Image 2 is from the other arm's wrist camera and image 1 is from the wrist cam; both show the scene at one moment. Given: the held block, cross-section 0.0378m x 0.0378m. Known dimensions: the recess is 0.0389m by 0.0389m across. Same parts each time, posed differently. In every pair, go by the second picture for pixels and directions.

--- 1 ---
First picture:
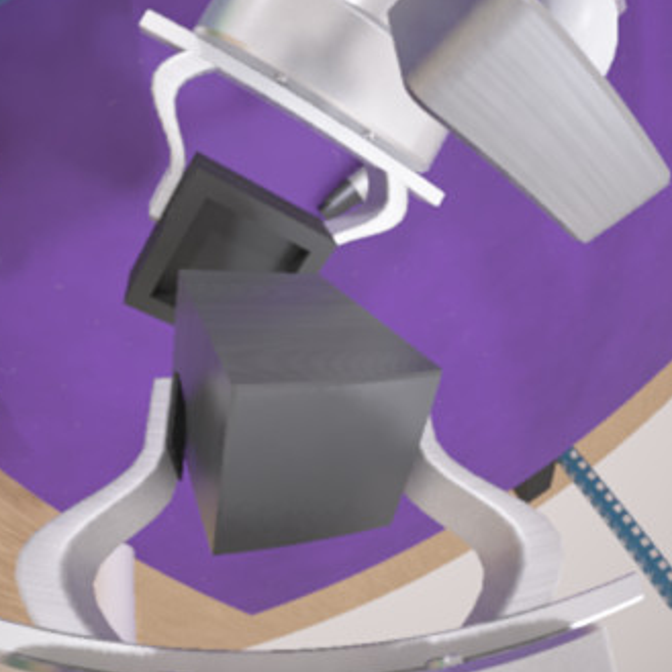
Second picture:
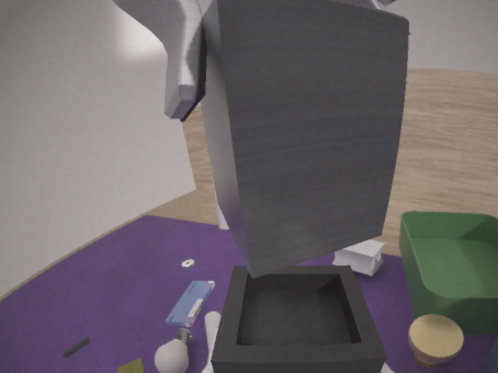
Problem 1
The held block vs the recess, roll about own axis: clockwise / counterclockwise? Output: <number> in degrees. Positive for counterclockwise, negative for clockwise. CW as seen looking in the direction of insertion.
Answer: 22.2
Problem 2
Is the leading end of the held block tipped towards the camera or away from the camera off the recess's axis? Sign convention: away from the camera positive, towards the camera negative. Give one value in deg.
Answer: 12.1
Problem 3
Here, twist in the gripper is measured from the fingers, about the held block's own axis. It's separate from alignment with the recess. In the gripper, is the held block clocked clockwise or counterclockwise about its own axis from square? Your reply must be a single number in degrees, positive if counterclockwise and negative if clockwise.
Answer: -7.4
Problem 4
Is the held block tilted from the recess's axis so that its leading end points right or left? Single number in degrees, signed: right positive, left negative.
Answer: 1.9
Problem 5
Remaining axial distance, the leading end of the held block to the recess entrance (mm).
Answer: 31.5 mm

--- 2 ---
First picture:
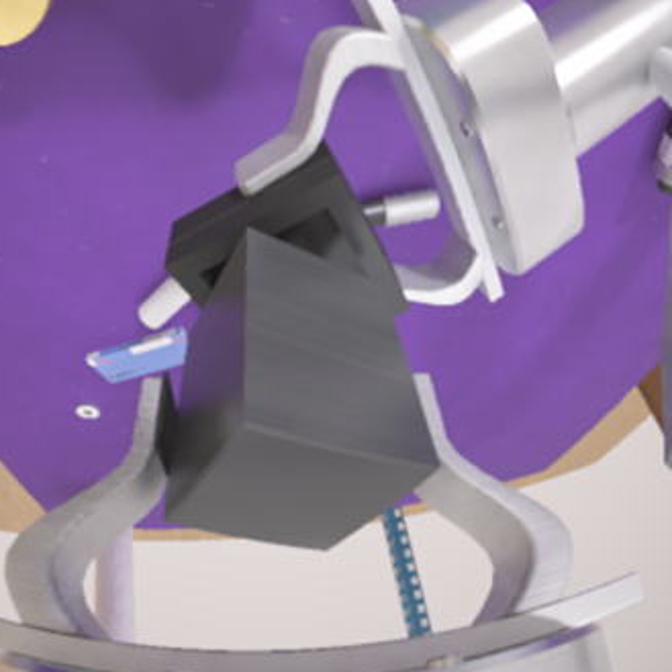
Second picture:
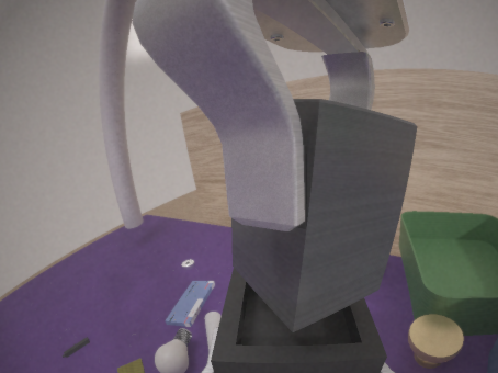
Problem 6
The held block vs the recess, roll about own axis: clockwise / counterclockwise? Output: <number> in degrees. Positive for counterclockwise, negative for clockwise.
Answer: 33.1
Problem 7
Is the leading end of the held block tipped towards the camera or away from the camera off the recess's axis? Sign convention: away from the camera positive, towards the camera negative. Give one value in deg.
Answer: -0.6
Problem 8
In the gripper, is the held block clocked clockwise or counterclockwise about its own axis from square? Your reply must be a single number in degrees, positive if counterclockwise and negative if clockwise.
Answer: -26.2
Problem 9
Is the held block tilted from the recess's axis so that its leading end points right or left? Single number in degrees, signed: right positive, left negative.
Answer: -3.5
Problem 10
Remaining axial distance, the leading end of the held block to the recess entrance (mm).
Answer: 7.9 mm

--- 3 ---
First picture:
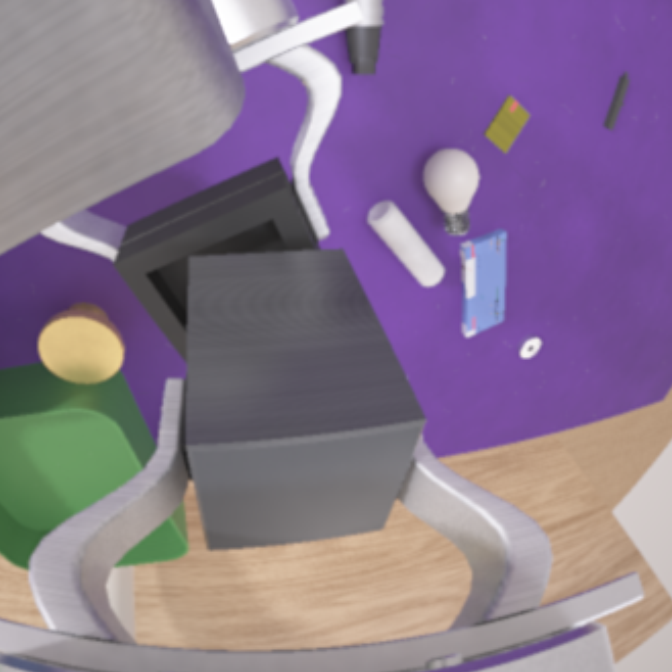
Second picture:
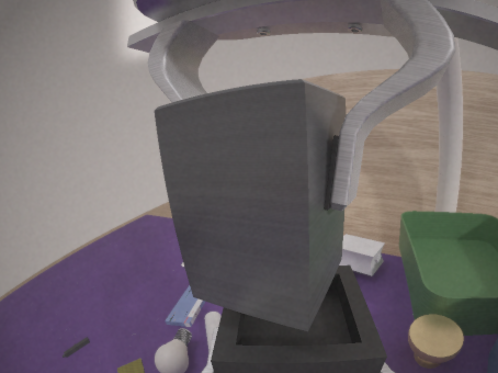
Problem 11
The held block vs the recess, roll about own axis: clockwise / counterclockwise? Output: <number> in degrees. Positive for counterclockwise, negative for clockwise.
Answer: -24.6
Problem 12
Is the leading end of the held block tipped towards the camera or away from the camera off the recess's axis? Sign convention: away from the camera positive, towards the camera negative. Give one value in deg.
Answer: 0.0
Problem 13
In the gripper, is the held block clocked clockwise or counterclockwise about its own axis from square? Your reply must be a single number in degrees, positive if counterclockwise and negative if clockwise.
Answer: 0.1
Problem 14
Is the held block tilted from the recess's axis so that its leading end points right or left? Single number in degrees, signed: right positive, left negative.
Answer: 3.3
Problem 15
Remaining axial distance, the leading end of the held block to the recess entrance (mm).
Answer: 10.9 mm

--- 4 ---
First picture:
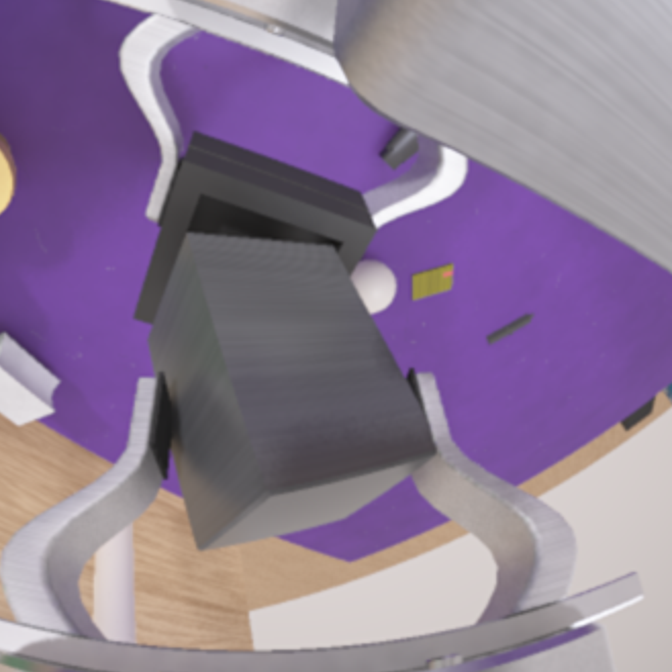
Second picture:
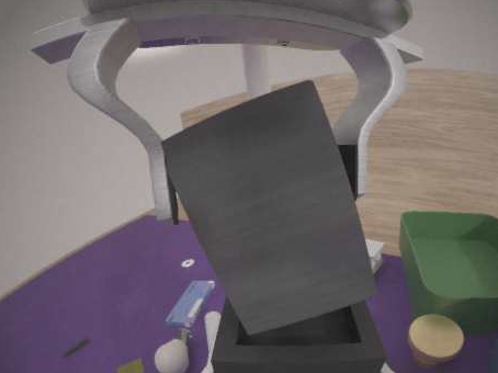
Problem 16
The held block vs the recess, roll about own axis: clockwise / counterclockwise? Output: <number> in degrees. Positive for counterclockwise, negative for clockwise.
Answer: 0.7
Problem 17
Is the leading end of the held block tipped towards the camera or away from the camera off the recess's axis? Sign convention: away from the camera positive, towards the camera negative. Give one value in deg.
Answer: -4.7
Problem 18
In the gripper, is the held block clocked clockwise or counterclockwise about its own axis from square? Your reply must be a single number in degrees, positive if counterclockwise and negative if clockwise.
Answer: -22.6
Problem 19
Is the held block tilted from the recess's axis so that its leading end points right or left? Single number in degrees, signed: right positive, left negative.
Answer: 21.3
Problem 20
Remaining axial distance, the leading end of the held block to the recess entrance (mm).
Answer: 8.7 mm
